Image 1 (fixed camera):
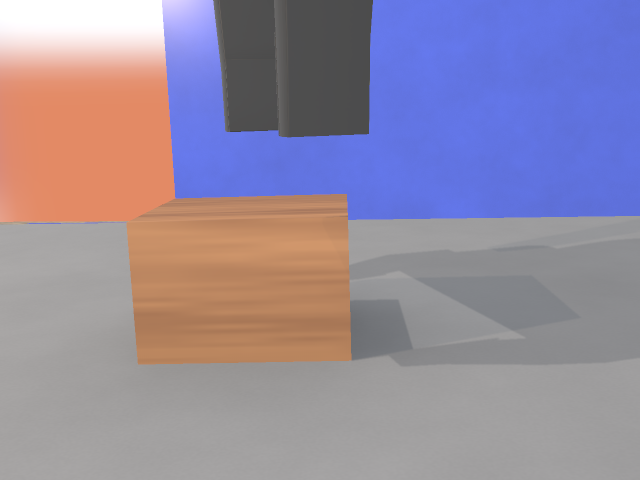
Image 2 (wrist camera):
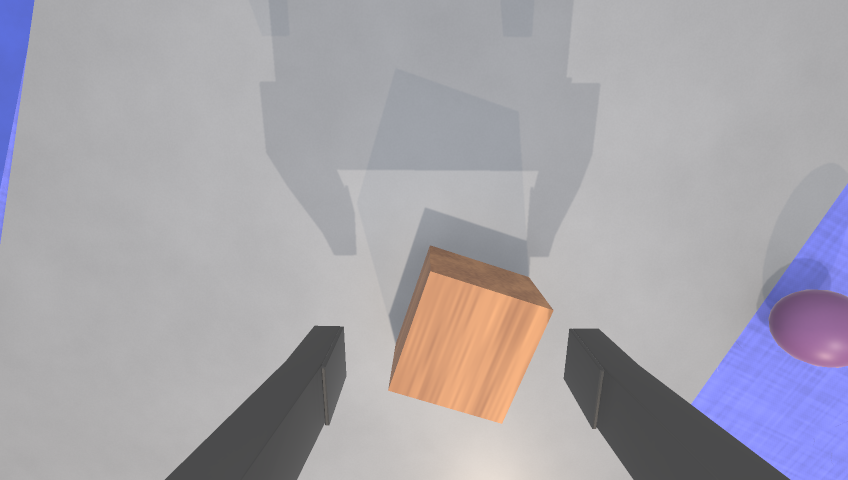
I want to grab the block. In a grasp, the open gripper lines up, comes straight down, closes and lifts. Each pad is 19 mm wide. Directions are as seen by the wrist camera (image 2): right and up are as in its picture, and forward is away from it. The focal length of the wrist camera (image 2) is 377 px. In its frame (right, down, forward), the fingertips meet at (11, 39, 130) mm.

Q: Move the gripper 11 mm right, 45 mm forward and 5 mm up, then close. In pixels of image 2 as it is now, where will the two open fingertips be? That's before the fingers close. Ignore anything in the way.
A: (388, 312) and (552, 313)

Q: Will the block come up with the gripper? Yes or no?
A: Yes

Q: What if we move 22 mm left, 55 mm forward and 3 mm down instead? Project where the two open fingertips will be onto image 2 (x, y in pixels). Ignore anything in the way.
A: (323, 325) and (478, 326)

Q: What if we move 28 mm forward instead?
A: (359, 331) and (540, 333)
